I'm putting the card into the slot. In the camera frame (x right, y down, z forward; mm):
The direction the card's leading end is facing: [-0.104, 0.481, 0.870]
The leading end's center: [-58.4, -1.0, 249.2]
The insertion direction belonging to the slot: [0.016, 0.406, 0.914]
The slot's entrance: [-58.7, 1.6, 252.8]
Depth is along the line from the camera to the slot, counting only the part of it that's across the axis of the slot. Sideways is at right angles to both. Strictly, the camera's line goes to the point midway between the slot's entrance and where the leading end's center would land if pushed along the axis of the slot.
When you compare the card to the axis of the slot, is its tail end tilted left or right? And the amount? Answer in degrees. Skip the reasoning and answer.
8° right
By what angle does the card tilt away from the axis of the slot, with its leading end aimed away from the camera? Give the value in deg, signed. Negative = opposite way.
-1
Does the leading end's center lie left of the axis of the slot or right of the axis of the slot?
right
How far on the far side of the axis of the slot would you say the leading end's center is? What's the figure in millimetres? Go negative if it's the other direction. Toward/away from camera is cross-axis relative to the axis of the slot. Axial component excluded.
0.6
